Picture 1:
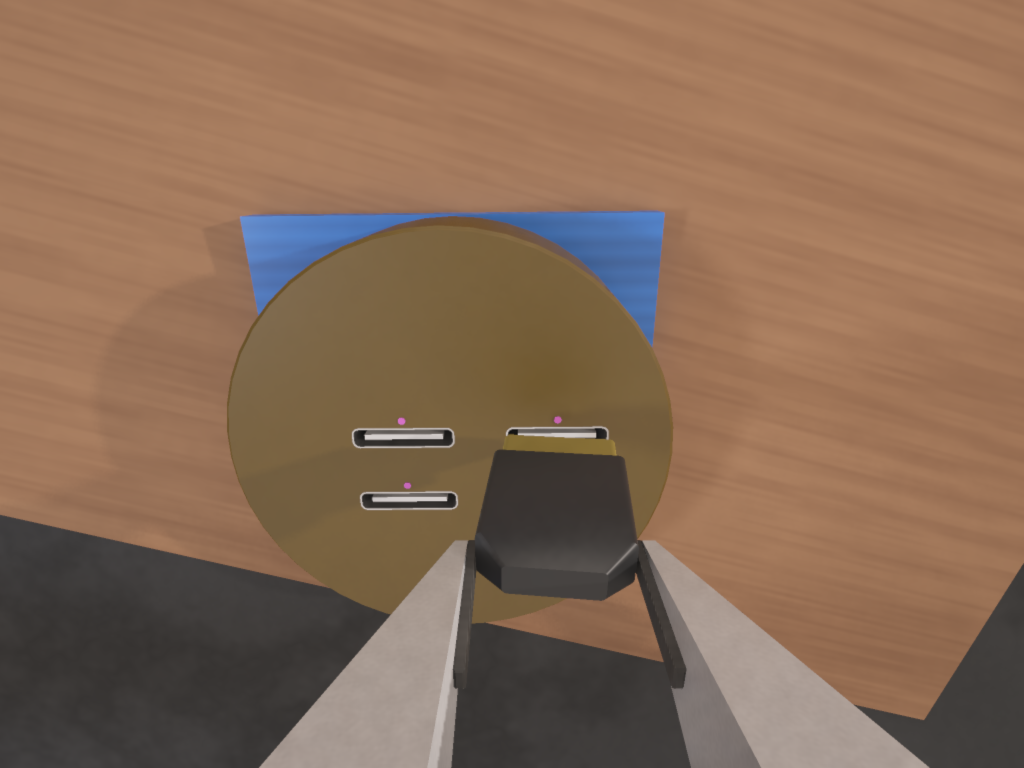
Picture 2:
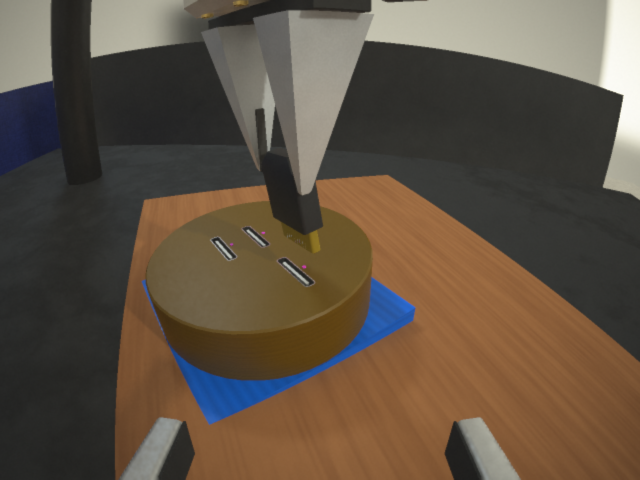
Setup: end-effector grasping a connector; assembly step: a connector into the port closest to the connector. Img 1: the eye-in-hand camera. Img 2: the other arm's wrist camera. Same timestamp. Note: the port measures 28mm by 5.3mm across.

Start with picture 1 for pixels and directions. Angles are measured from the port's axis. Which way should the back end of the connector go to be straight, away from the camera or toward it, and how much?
Toward the camera, 3.7 degrees.
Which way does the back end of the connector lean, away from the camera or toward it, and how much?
Away from the camera, 3.7 degrees.
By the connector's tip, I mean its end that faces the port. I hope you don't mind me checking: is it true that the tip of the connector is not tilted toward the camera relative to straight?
No
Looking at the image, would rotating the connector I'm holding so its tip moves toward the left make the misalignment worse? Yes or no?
No
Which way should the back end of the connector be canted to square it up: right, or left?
It should be canted right.
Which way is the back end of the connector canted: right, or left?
It's canted left.
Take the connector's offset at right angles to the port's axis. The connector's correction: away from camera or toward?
Away from the camera.
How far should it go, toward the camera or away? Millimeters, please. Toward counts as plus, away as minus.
-5 mm
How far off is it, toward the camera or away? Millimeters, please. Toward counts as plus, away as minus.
+5 mm
